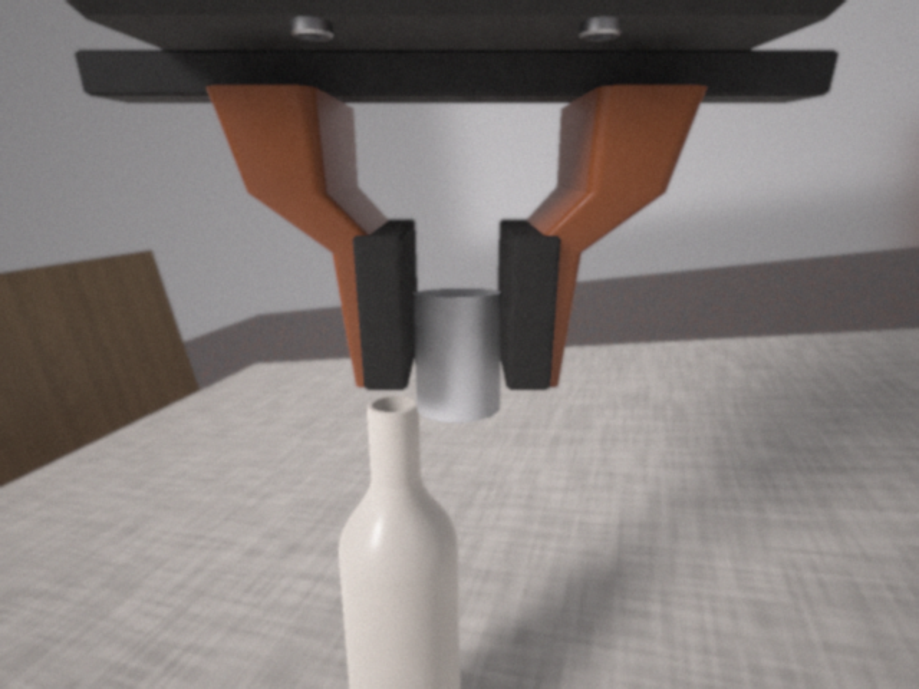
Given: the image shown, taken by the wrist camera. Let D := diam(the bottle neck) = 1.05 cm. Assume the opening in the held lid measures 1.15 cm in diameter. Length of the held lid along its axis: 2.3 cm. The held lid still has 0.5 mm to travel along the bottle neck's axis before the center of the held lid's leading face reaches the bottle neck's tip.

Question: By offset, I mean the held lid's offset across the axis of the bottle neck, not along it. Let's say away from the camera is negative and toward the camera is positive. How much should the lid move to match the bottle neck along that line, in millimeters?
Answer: -5 mm
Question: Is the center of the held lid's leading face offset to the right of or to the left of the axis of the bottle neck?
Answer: Right
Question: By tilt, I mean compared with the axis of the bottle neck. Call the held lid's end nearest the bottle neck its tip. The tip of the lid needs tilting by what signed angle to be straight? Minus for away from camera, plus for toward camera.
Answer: -2°
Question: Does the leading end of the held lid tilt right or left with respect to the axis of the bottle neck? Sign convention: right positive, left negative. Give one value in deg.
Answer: 0
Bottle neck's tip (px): [393, 403]
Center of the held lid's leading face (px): [458, 408]
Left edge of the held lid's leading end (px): [417, 409]
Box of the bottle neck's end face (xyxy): [367, 394, 419, 413]
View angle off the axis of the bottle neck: 69°
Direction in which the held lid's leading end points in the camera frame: [0.01, 0.98, 0.21]
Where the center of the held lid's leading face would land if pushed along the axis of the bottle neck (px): [458, 410]
